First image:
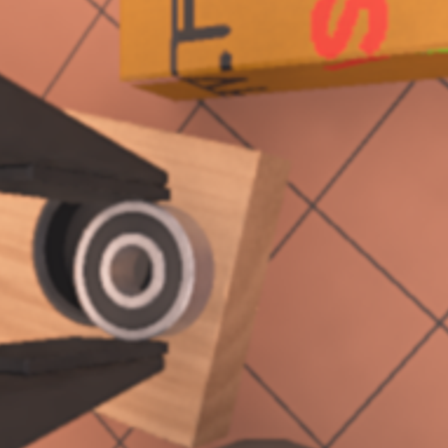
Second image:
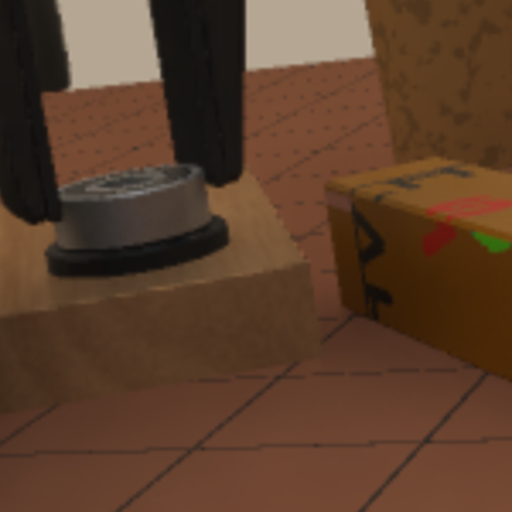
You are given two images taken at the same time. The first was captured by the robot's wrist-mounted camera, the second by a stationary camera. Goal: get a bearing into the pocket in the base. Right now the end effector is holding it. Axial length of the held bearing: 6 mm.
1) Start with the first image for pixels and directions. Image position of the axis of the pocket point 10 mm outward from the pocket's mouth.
[48, 246]
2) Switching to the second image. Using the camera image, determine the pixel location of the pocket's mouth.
[135, 233]
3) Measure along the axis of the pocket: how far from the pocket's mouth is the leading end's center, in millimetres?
3 mm
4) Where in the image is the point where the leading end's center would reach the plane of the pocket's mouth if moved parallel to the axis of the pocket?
[138, 253]
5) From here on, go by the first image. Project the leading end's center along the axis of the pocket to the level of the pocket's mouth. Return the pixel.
[165, 271]
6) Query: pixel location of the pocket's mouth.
[92, 248]
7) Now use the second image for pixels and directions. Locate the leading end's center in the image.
[134, 230]
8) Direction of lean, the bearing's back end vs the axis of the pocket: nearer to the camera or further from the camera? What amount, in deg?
0.4 degrees further
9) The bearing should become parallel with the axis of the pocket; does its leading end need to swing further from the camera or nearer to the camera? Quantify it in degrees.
0.4 degrees further
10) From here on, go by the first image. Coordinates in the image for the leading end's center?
[155, 270]
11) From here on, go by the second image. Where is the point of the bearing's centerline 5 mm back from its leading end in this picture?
[127, 188]
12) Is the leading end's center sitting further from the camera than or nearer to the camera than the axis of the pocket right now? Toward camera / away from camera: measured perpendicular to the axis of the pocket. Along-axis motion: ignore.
nearer
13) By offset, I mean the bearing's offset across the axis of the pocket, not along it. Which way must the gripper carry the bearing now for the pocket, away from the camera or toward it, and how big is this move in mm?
Away from the camera, 13 mm.
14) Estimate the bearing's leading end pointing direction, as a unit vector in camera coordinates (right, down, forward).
[0.16, 0.96, 0.22]
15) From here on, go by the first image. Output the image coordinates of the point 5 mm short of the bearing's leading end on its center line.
[134, 270]
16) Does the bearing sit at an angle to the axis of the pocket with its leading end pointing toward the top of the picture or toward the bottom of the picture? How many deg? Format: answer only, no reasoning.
0.0 degrees
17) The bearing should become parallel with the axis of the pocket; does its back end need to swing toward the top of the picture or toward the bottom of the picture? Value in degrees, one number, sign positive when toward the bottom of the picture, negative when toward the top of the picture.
0.0
